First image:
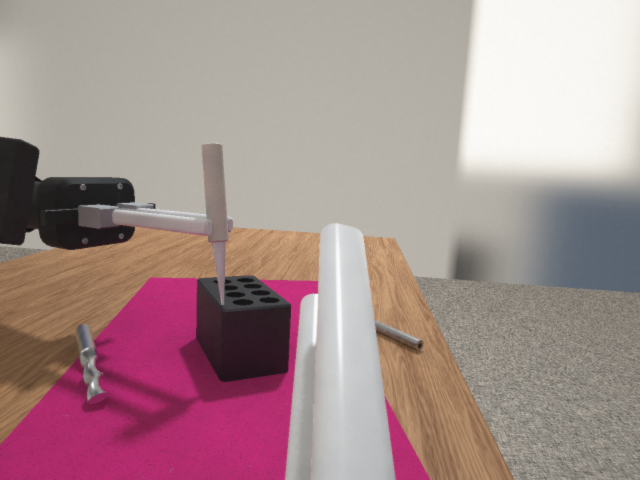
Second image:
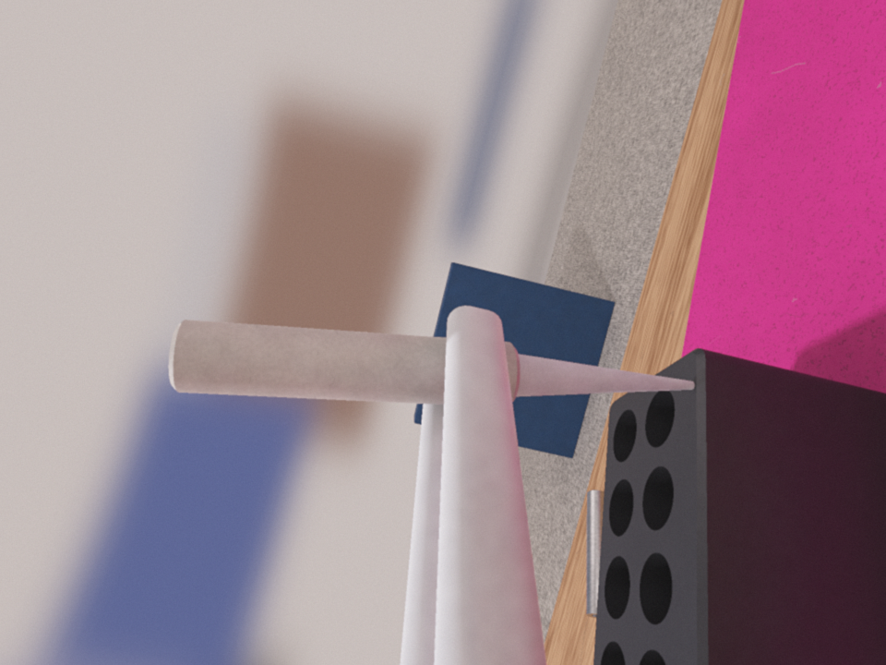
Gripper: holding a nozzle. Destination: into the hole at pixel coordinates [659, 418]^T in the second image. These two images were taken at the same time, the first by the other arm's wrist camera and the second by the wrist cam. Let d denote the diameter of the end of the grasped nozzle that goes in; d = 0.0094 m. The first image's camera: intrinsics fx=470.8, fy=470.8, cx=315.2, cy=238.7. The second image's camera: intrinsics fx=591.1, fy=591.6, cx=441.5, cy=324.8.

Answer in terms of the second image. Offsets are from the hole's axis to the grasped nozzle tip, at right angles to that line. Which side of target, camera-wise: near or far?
Near.

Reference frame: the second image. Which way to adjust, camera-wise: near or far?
Far.

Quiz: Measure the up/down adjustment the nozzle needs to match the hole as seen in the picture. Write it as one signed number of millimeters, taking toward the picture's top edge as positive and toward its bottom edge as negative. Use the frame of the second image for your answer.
-9 mm

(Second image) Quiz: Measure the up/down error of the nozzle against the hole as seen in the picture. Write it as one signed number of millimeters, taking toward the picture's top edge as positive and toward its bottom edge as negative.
+9 mm

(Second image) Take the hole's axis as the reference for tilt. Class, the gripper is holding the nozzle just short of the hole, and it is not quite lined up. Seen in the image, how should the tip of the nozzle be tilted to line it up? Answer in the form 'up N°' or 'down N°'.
down 9°

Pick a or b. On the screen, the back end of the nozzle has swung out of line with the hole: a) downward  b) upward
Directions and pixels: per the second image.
a

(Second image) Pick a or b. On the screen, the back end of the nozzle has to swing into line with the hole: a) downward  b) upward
b

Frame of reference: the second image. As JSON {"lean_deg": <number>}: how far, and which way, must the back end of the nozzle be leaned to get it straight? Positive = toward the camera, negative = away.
{"lean_deg": -7}
